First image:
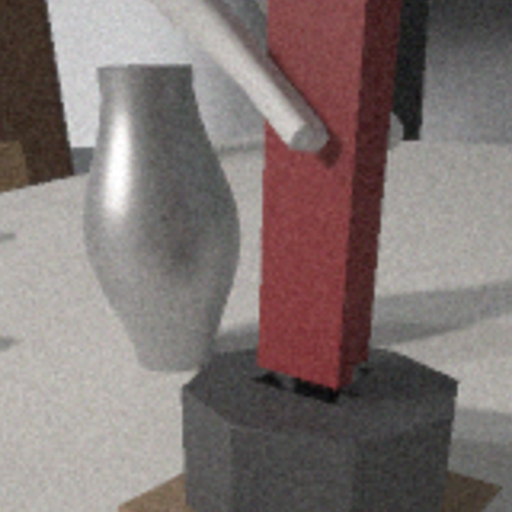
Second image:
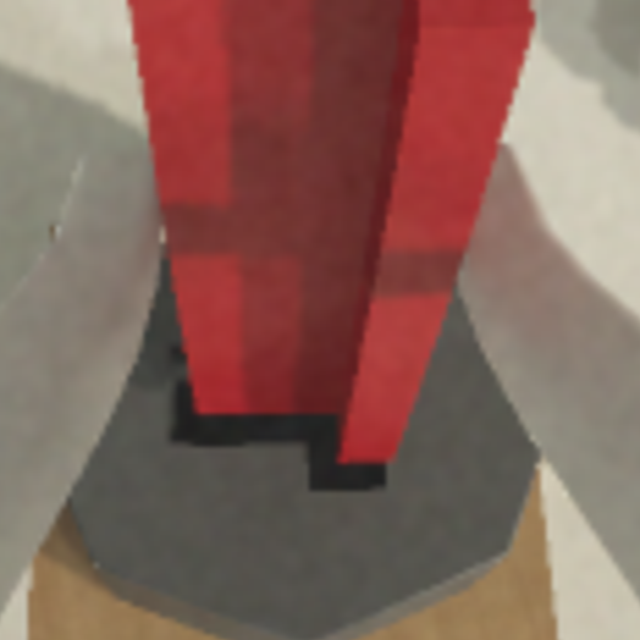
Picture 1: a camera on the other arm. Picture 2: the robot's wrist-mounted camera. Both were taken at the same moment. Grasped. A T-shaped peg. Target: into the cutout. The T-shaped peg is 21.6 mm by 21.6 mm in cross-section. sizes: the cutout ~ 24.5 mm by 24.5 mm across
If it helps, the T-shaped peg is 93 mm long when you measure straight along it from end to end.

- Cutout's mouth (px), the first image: (324, 378)
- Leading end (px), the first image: (324, 365)
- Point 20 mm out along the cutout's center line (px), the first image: (328, 293)
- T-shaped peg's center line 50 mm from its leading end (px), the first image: (340, 126)
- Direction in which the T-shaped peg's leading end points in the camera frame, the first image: [-0.04, 0.91, 0.41]
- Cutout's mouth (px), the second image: (275, 394)
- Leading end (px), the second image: (293, 375)
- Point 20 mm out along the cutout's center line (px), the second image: (280, 342)
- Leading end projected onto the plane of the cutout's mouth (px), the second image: (292, 384)
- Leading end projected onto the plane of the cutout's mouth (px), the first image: (323, 381)
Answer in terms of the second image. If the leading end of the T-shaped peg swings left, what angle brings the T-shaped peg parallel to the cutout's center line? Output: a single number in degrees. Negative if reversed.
1
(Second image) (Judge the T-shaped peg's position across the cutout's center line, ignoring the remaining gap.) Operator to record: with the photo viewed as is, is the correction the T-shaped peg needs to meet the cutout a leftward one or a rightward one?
Leftward
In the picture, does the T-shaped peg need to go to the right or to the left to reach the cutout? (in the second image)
It needs to go to the left.
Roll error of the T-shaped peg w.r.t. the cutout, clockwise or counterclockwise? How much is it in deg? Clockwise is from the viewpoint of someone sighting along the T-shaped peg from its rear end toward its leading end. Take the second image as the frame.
Clockwise, 1°
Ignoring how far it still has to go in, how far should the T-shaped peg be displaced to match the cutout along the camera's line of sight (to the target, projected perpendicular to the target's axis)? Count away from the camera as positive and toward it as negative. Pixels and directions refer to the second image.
-2 mm
